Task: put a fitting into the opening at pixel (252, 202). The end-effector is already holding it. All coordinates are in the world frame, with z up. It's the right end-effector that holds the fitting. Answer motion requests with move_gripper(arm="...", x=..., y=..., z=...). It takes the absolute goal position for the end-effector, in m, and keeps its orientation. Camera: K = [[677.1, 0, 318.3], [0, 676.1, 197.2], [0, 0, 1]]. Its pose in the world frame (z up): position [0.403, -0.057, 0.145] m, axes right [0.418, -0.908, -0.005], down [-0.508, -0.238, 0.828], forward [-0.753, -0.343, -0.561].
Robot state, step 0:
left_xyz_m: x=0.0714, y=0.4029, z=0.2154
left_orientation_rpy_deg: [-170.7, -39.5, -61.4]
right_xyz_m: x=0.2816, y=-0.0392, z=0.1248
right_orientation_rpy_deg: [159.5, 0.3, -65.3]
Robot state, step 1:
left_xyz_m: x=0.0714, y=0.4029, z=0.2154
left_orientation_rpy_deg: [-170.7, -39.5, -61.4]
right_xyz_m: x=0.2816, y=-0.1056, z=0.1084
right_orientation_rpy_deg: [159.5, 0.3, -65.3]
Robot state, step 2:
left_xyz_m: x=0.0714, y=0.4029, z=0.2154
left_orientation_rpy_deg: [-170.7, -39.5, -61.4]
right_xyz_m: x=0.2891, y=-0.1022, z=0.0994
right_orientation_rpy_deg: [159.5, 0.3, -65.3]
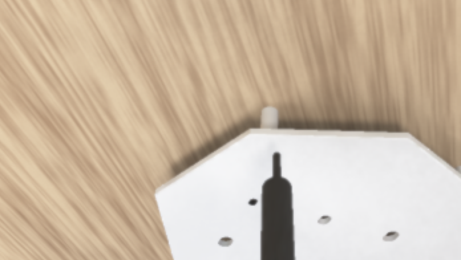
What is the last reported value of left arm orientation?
[-170.7, -39.5, -61.4]

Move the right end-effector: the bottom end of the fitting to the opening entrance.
move_gripper(arm="right", x=0.2522, y=-0.1085, z=0.0895)

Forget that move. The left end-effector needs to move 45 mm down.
move_gripper(arm="left", x=0.0714, y=0.4029, z=0.1704)
